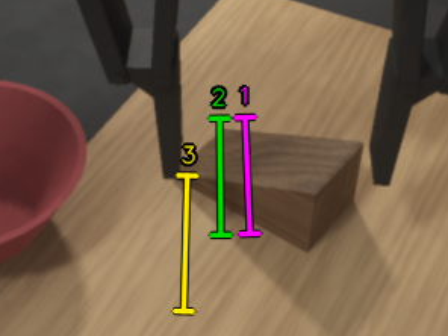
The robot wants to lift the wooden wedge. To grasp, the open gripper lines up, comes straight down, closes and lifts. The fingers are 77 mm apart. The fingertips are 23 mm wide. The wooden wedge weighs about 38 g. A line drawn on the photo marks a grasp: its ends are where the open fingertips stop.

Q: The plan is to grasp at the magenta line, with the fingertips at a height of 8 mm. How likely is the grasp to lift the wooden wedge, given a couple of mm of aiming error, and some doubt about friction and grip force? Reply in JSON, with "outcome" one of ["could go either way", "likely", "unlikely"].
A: {"outcome": "unlikely"}
